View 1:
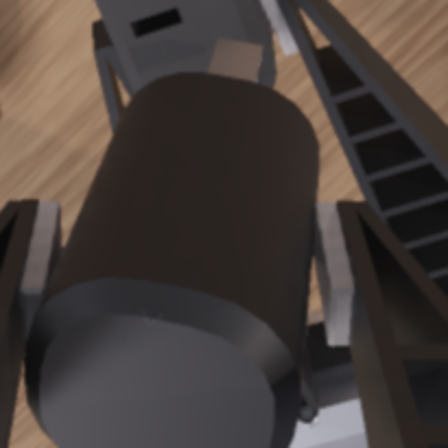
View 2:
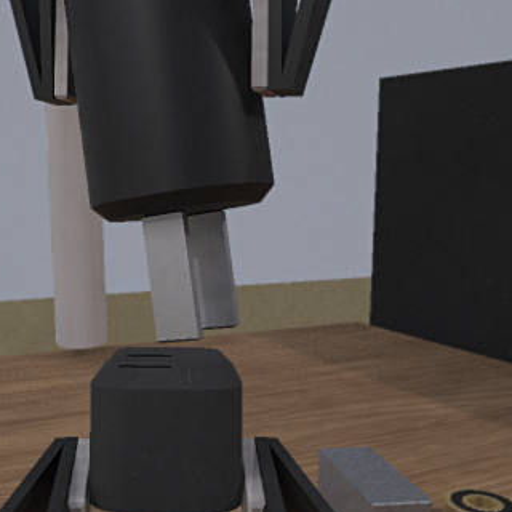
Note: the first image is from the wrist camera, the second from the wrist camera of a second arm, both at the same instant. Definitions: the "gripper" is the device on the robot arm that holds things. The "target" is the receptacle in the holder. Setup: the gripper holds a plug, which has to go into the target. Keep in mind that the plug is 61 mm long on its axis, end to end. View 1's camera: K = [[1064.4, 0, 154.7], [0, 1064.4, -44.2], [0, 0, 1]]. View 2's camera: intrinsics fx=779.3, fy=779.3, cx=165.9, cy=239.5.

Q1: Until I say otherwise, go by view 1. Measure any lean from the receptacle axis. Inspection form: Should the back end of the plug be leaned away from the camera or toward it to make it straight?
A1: The back end should be leaned 3° toward the camera.

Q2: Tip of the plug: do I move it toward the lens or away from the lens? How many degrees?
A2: Away from the lens, 3°

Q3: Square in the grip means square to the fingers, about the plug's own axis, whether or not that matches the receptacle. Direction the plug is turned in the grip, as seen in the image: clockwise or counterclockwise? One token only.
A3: clockwise

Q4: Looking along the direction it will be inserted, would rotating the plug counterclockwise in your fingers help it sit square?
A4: Yes

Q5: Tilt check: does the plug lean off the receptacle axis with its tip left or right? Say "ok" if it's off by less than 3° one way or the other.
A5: right

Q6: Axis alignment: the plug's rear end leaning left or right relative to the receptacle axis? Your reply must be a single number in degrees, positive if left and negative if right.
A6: +7

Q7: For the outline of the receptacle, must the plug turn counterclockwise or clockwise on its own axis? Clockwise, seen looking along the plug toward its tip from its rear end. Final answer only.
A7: counterclockwise

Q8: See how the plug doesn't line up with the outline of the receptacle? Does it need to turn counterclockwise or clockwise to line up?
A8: counterclockwise

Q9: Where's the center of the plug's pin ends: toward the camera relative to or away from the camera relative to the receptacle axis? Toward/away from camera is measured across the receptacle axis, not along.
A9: away

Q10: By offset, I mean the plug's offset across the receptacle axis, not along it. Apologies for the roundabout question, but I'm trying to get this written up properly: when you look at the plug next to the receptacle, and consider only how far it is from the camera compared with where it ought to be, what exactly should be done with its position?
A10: Move it closer to the camera

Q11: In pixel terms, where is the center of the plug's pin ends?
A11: [234, 85]

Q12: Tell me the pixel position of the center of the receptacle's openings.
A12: [172, 60]

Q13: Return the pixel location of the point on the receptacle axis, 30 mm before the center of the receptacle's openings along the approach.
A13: [160, 165]

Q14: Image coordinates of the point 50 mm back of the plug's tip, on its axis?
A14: [174, 326]

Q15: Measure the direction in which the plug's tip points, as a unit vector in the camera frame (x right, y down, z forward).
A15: [0.19, -0.37, 0.91]

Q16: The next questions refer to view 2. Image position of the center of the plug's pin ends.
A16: [200, 334]

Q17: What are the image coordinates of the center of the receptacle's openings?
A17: [147, 360]

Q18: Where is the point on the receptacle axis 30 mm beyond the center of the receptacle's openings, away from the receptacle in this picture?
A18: [148, 160]

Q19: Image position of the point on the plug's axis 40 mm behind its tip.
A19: [164, 58]

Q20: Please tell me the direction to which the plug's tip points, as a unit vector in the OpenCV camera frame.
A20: [0.13, 0.99, -0.03]

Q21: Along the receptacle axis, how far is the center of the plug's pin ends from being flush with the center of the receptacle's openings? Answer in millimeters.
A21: 4 mm

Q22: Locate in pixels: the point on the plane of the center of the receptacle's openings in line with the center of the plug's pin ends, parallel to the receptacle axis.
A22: [200, 365]

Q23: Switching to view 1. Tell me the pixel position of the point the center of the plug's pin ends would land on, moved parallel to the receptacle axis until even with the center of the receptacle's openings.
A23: [234, 71]
